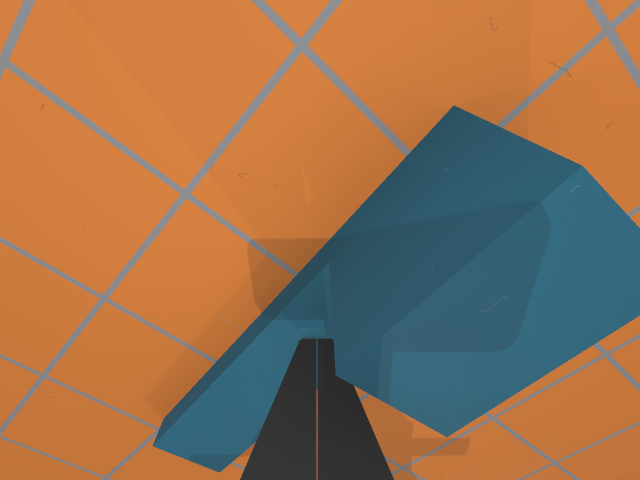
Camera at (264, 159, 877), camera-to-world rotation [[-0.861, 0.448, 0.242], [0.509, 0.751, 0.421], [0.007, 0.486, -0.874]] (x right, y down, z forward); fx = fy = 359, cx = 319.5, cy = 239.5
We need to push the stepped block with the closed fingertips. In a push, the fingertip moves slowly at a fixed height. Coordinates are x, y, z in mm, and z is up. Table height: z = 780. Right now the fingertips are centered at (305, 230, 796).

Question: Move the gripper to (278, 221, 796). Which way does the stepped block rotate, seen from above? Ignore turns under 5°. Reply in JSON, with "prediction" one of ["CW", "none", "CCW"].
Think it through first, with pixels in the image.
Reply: The push goes from (316, 343) to (385, 287).
In the image, it goes mostly right.
The center of mass is at (369, 308). Projected to the push's height, it's at (367, 300).
The push's line passes through the center of mass.
Pushing right, through the center of mass, slides it with almost no turn.
Answer: {"prediction": "none"}

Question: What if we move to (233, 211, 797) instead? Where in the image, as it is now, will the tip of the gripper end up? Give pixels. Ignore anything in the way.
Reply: (539, 181)

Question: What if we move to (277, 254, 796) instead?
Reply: (433, 357)
